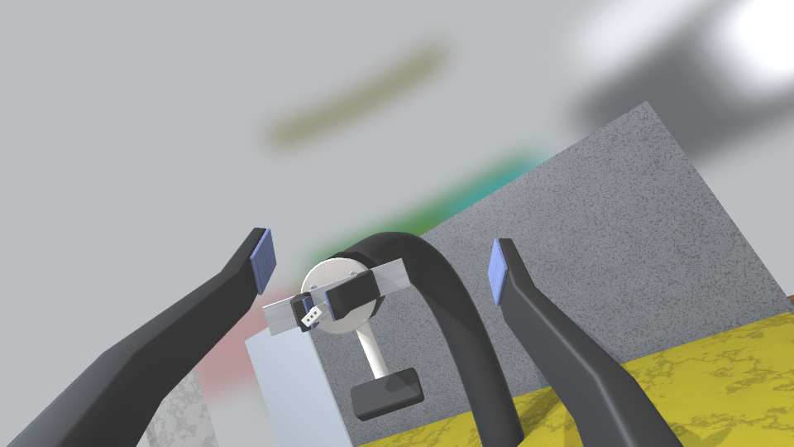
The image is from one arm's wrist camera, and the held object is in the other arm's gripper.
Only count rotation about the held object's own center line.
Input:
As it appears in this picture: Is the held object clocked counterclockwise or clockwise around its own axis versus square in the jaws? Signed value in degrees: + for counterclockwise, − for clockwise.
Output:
25.5
